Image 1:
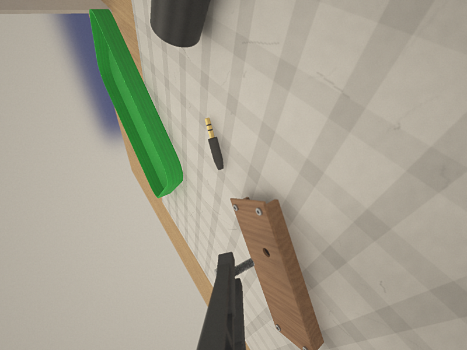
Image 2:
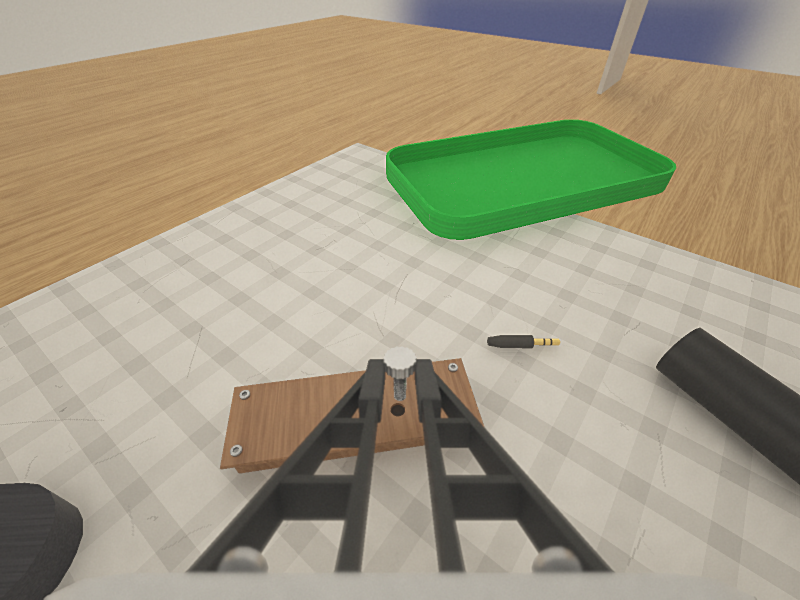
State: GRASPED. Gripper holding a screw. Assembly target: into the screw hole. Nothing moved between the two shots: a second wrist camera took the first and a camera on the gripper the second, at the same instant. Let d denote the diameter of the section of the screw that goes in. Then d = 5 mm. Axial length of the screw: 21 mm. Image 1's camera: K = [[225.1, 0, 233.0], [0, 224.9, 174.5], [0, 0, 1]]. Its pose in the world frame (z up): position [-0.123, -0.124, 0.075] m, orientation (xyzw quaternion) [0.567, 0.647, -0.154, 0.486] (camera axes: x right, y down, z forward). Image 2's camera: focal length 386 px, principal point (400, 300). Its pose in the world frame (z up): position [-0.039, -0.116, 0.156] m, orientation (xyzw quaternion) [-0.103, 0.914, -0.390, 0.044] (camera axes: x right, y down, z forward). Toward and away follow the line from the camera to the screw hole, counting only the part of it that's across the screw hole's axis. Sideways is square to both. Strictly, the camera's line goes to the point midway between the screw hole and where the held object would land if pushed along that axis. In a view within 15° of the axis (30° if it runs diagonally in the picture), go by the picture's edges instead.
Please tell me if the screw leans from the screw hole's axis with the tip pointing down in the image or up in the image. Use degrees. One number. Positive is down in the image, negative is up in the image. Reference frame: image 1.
+5

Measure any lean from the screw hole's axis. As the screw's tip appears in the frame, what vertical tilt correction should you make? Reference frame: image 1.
Tip tilted up

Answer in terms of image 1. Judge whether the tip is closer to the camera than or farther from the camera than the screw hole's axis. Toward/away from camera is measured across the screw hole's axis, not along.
Closer

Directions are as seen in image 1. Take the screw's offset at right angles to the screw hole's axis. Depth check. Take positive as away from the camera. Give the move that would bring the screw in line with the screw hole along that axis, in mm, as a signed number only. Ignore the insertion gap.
+1.1

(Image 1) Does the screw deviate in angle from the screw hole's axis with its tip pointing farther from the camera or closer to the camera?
Closer

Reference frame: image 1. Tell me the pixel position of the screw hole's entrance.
(266, 252)

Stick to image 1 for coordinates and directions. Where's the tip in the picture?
(252, 261)

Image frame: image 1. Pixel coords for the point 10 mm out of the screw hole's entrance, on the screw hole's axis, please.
(253, 261)

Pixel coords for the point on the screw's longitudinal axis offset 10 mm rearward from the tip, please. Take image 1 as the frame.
(237, 270)

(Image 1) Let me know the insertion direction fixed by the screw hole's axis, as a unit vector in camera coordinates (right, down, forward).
[0.80, -0.35, 0.48]

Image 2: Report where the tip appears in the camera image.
(400, 396)

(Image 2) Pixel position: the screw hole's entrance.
(397, 409)

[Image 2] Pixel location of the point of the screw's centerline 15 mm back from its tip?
(399, 369)

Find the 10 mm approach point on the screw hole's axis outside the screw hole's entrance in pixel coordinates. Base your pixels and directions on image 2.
(397, 396)

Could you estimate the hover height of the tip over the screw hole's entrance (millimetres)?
11.0

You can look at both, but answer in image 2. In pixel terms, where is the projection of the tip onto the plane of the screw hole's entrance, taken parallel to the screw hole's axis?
(400, 411)

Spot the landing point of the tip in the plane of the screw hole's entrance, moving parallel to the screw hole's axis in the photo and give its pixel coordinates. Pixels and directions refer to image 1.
(266, 251)
